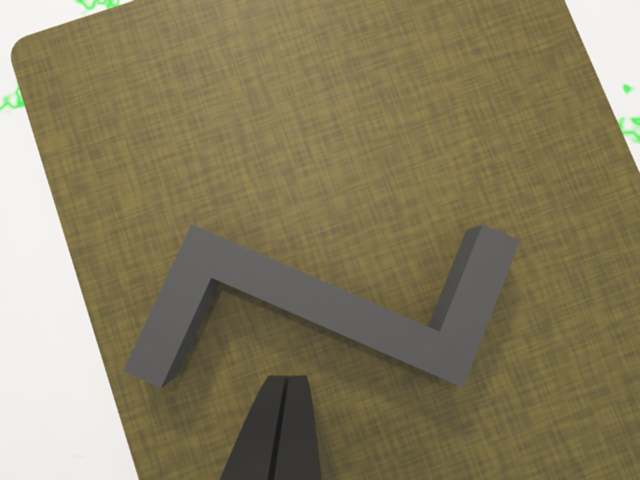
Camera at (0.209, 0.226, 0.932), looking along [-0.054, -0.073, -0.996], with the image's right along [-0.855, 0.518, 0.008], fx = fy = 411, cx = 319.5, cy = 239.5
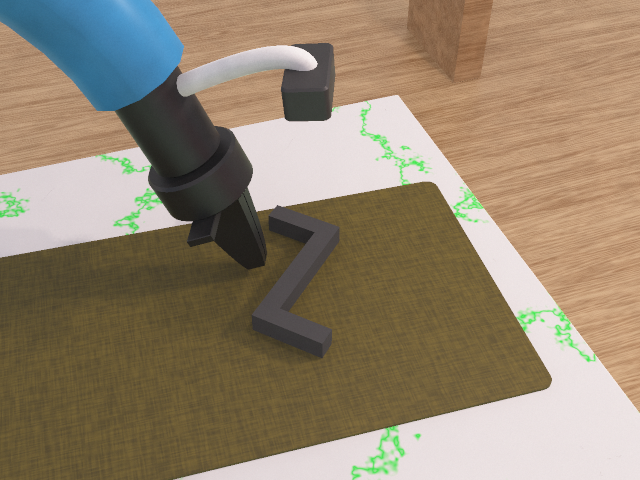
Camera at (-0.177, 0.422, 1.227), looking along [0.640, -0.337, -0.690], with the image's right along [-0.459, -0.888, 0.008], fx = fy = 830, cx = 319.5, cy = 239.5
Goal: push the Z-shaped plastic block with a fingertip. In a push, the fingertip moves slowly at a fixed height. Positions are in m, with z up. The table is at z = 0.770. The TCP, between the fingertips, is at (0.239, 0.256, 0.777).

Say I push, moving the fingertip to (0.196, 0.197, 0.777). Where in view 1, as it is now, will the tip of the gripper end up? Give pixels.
(305, 194)

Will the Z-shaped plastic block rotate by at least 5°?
Yes.

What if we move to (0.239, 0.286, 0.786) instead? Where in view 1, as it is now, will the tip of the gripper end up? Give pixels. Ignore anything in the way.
(331, 475)
